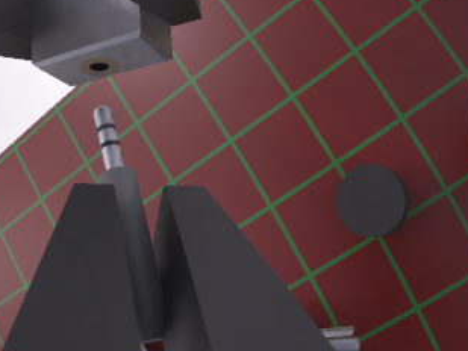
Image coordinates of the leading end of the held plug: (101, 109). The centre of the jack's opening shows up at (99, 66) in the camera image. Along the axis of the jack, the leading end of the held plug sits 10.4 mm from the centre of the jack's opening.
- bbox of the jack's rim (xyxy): [89, 62, 109, 71]
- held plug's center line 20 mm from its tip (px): (123, 204)
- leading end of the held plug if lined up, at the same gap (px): (100, 114)
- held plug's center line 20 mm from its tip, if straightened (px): (103, 210)
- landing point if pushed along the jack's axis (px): (100, 61)

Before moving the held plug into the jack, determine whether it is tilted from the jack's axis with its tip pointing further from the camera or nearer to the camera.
further

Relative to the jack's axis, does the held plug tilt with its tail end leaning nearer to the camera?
yes

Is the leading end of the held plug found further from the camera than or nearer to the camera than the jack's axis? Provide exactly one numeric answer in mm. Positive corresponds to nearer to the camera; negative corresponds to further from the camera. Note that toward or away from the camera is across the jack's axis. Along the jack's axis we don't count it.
3

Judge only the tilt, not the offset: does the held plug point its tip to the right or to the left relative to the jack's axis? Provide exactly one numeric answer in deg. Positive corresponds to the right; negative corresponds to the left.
-10

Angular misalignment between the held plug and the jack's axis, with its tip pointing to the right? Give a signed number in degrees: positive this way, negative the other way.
-10
